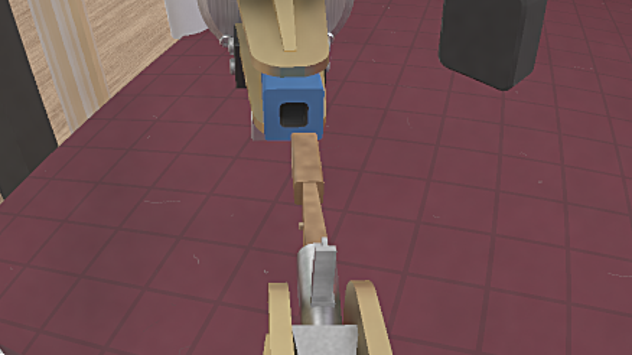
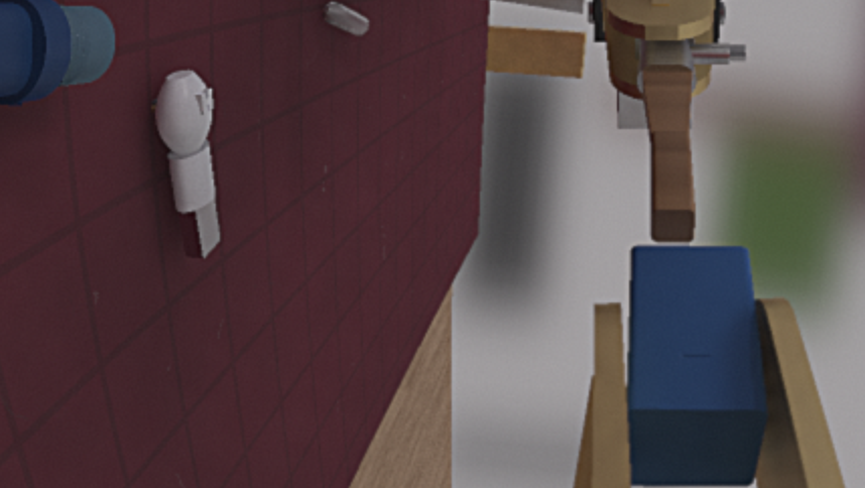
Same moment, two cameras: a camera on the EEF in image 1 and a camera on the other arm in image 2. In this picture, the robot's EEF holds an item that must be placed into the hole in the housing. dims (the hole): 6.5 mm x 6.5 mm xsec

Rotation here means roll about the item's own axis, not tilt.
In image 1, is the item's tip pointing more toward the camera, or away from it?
Away
